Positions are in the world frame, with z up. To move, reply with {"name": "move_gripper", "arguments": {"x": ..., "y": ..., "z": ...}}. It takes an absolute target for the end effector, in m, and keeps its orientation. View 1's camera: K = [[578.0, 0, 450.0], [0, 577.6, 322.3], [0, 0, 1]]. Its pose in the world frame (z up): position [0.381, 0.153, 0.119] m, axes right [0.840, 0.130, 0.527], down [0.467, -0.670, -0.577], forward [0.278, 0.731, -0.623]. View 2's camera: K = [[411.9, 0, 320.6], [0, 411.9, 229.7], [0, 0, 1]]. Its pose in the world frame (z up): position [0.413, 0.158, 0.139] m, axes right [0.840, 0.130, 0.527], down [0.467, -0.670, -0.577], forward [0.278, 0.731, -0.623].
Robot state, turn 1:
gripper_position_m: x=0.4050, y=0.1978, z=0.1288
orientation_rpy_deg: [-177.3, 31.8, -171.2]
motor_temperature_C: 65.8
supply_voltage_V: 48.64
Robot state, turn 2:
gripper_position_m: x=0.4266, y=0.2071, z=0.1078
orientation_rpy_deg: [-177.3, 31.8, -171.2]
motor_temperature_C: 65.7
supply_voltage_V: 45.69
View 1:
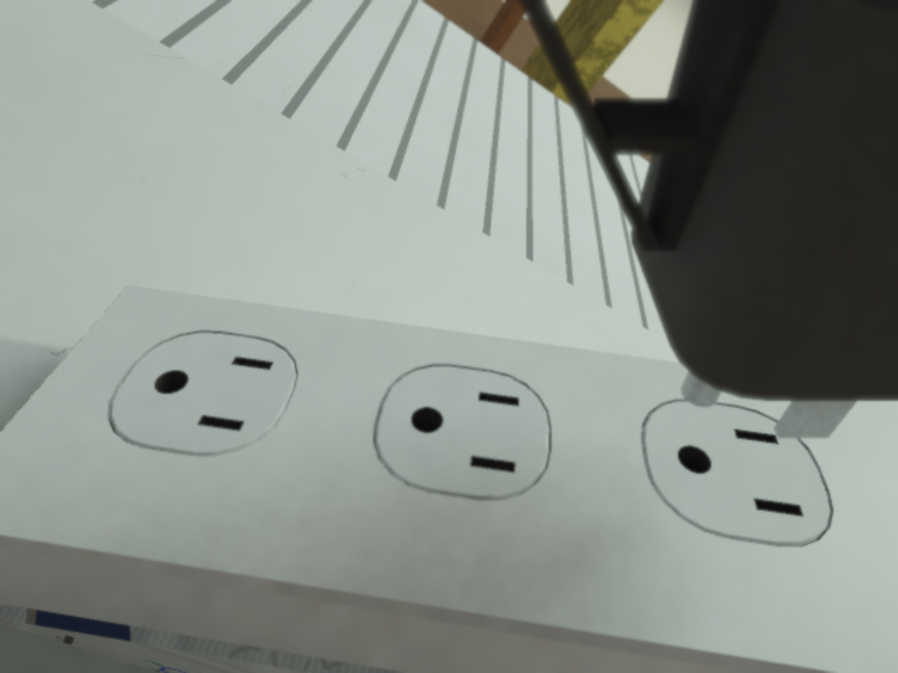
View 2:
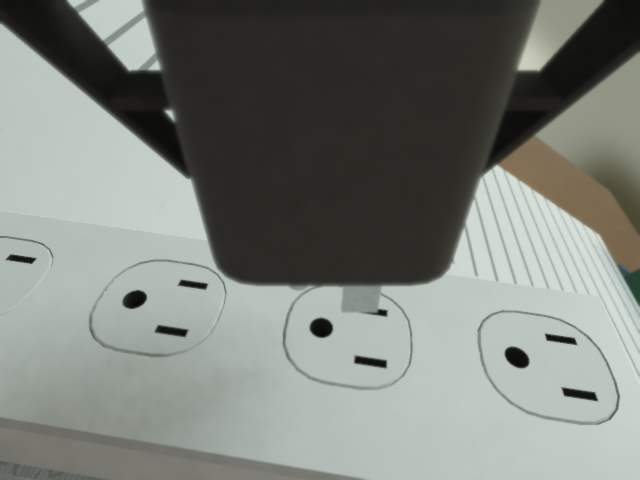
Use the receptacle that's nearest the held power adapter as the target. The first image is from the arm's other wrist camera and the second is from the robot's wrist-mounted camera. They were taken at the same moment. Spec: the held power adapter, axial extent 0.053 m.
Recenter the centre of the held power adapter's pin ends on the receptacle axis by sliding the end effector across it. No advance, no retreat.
{"name": "move_gripper", "arguments": {"x": 0.4313, "y": 0.2075, "z": 0.1103}}
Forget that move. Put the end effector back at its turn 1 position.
{"name": "move_gripper", "arguments": {"x": 0.4050, "y": 0.1978, "z": 0.1288}}
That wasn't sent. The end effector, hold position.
{"name": "move_gripper", "arguments": {"x": 0.4266, "y": 0.2071, "z": 0.1078}}
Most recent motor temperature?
65.7 C
